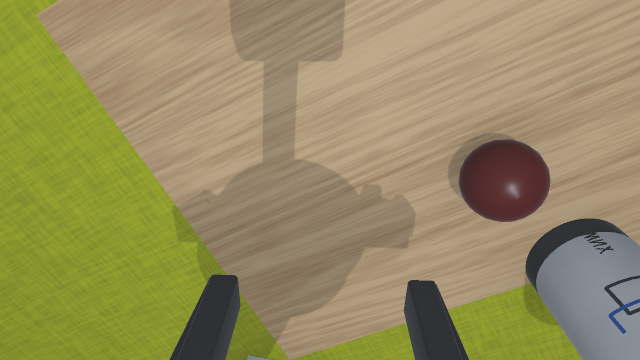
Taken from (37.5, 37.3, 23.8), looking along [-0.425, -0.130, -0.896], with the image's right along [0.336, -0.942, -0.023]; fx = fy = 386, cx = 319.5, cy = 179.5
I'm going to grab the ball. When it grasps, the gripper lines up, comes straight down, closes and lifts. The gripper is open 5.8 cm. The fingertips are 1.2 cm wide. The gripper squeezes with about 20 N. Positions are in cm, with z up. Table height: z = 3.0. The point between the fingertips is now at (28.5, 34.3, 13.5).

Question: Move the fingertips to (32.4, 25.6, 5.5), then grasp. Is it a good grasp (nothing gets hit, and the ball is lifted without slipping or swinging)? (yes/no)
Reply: yes

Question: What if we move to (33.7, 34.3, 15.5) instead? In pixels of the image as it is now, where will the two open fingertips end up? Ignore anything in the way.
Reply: (274, 196) and (510, 202)

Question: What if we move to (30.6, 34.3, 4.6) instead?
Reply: (284, 145) and (392, 148)

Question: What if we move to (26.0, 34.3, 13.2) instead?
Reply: (225, 332) and (376, 337)

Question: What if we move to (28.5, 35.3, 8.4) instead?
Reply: (240, 208) and (365, 212)

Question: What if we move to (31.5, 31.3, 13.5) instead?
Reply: (351, 250) and (529, 254)

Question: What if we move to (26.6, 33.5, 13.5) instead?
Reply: (247, 333) and (402, 338)

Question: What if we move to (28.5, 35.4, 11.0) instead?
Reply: (226, 240) and (369, 243)

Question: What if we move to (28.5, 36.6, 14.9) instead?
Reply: (158, 302) and (345, 308)
